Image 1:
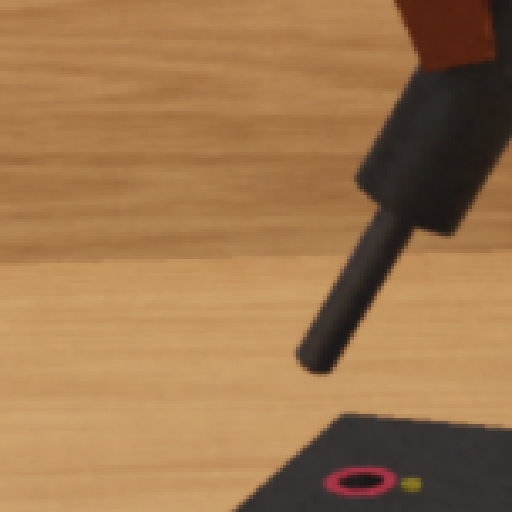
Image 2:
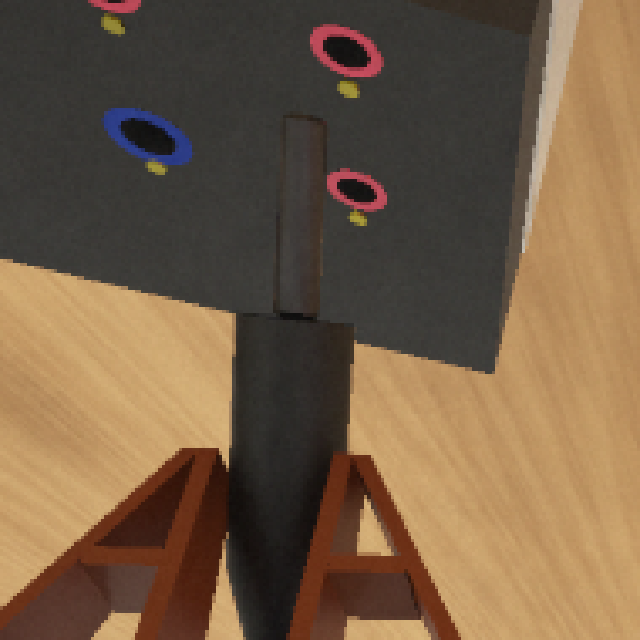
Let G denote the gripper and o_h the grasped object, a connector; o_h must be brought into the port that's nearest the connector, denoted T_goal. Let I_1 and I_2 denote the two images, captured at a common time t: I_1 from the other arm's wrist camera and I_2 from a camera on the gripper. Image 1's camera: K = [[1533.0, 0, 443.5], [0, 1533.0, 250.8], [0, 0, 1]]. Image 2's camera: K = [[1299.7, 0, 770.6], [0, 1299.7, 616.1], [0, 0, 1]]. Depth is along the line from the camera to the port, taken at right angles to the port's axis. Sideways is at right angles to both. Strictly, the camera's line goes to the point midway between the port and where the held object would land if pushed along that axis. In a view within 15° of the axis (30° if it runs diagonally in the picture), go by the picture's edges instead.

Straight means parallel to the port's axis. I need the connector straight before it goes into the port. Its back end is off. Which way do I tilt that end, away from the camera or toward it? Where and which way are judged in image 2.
Toward the camera.
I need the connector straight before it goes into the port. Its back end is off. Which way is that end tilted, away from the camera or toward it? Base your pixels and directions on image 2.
Away from the camera.
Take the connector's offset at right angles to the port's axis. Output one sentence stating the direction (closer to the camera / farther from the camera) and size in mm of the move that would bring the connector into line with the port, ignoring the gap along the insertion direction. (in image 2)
Move it 3.8 mm farther from the camera.
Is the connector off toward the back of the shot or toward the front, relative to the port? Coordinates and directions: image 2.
Toward the front
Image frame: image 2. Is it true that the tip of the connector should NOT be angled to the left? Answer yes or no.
yes
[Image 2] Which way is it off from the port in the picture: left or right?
Left
